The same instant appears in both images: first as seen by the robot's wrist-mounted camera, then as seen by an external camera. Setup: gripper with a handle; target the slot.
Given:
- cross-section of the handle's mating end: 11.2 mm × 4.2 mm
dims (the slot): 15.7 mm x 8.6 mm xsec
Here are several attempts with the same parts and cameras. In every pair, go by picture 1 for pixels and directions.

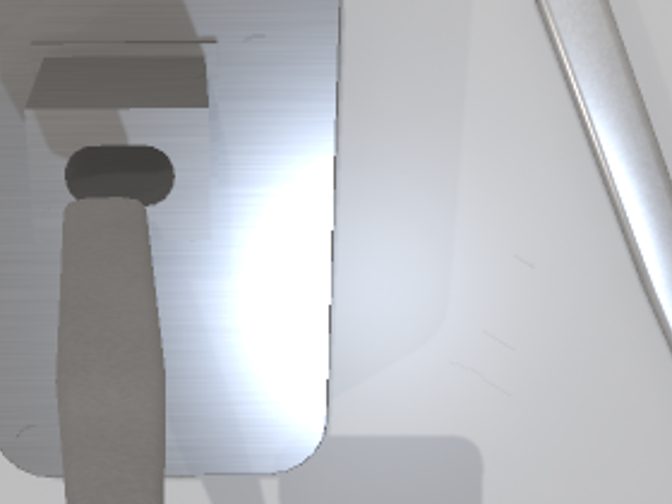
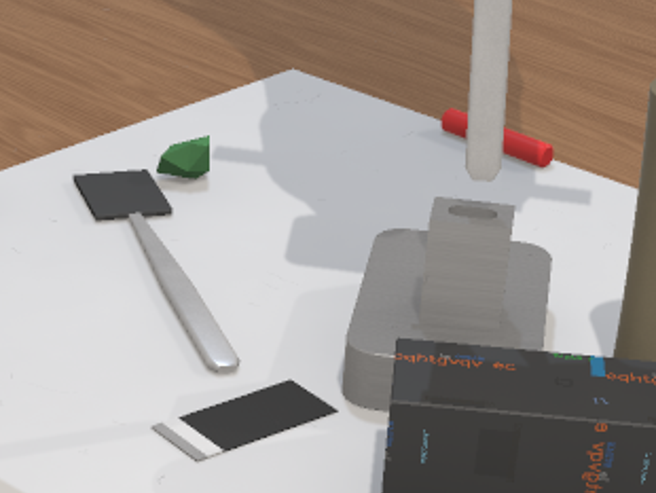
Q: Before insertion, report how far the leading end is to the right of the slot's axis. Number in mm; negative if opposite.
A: -1

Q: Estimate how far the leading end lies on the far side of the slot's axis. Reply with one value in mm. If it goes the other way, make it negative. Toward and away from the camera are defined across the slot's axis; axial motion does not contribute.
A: +1

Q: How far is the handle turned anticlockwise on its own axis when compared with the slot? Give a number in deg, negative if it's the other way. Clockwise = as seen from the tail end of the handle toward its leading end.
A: 0.0

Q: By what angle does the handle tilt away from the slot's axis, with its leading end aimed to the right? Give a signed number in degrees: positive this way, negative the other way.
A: -2.9

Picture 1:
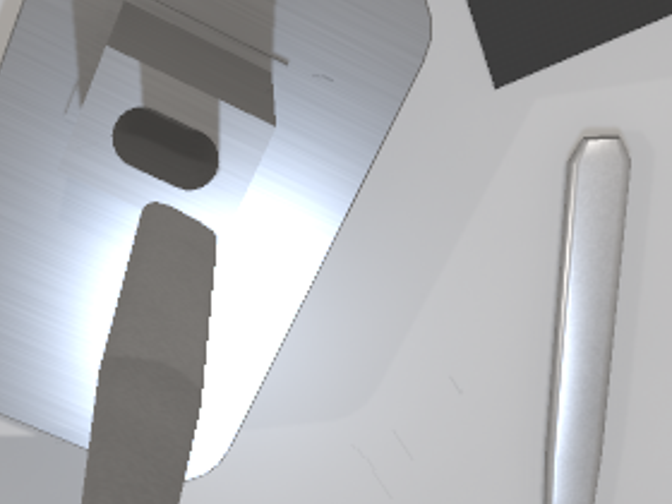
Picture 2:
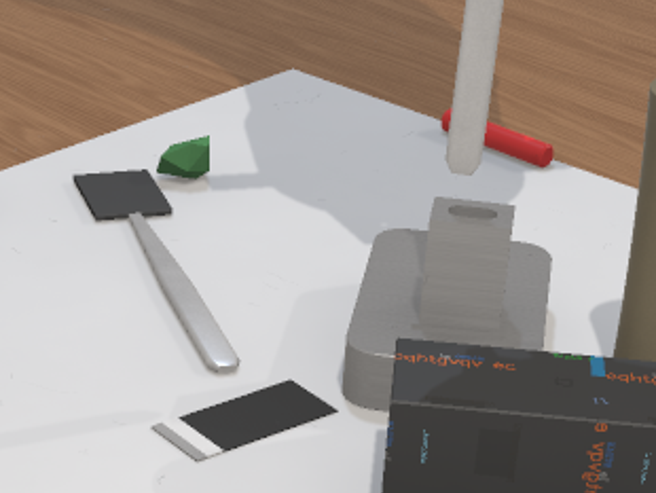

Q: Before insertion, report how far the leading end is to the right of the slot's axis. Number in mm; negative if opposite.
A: +3

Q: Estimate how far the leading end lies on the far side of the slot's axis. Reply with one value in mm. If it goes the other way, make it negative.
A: +7

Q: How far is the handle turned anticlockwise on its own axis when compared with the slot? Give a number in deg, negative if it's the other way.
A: -2.6

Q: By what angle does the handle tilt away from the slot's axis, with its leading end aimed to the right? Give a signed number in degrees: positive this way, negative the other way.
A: +1.0

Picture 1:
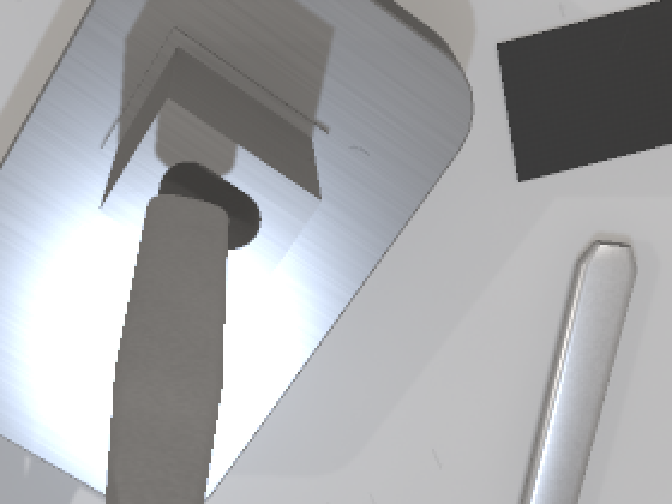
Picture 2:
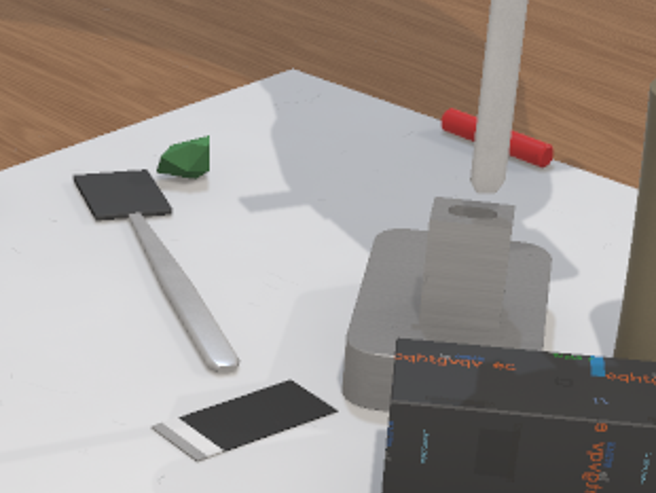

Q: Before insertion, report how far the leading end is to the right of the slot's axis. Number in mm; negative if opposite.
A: -3

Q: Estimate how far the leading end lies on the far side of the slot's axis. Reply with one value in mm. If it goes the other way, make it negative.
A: -2

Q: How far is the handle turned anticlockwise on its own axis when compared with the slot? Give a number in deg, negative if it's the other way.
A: +21.4

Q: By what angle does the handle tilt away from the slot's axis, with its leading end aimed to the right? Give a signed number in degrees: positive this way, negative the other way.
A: +0.1
